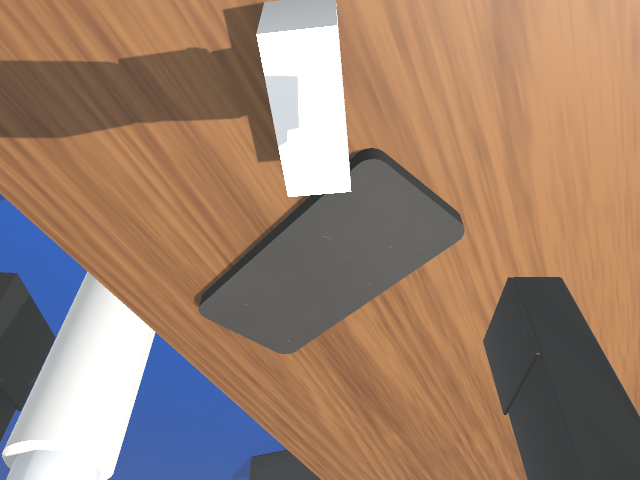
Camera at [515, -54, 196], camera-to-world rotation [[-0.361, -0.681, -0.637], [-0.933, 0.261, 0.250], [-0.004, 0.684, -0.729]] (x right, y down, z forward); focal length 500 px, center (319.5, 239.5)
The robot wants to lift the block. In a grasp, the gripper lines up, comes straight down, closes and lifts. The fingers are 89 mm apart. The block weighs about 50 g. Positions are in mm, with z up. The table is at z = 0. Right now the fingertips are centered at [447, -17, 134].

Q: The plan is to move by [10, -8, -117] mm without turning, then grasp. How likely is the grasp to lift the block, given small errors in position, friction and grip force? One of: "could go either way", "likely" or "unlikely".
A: likely
